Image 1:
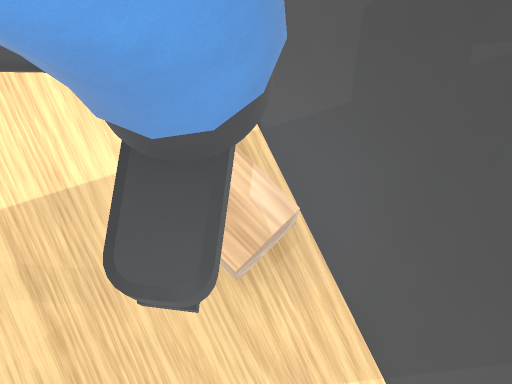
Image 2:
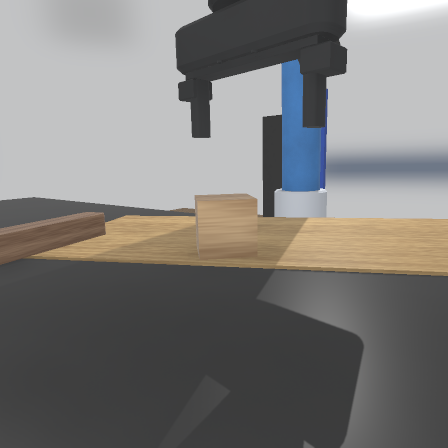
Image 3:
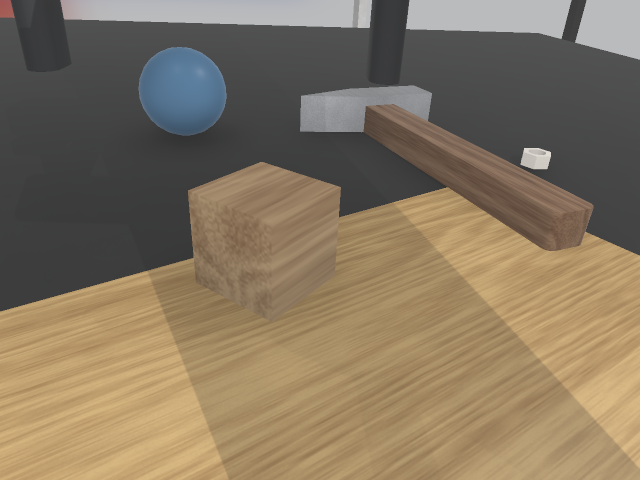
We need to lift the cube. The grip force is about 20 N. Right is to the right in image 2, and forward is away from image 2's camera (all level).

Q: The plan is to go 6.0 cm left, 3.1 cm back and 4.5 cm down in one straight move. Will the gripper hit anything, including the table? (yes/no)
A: no
